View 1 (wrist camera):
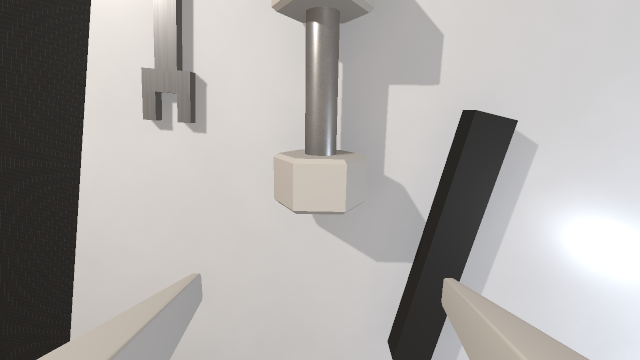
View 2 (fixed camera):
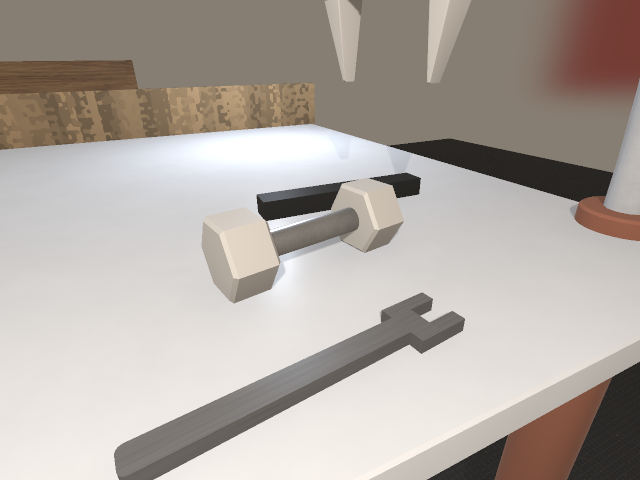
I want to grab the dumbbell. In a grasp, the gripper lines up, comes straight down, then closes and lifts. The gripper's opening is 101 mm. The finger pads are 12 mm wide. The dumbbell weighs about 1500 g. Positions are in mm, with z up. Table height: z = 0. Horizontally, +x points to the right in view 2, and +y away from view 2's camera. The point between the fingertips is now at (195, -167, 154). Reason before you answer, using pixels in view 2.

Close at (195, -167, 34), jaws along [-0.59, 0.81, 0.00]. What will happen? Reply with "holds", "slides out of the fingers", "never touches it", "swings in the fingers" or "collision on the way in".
Open fingertips: (348, 195) and (417, 221)
Their height above the table: 34 mm
Way in: clear.
The fingers overlap it by 29 mm from their tips.
They meet a corner or a slope.
That's too steep for friction to hold.
Answer: slides out of the fingers
